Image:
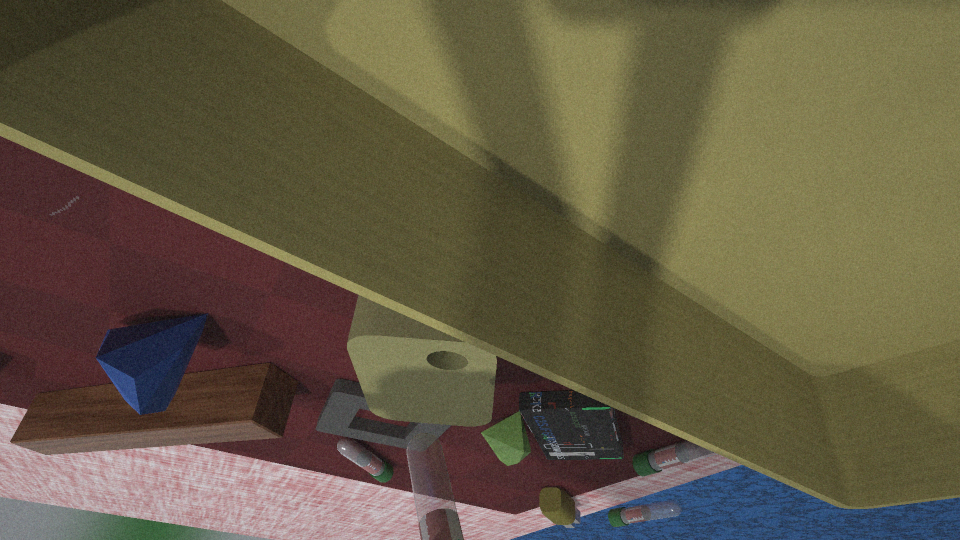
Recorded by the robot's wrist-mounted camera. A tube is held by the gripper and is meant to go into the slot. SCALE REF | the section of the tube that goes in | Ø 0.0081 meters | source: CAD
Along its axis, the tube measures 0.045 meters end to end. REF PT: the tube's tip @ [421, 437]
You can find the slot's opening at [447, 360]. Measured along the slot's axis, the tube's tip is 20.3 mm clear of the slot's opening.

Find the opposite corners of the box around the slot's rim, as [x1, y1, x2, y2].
[426, 351, 467, 370]
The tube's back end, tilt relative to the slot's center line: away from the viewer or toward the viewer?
Toward
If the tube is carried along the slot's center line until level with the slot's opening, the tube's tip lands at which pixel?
[432, 359]
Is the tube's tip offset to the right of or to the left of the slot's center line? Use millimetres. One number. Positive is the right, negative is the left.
-3.7
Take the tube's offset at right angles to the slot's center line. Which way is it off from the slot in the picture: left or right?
Left
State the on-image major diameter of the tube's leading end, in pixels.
16
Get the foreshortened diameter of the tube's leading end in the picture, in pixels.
11
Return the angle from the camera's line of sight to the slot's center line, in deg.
64
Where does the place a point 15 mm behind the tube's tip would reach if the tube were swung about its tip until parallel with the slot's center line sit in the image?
[412, 505]
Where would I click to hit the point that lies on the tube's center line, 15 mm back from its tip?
[432, 492]
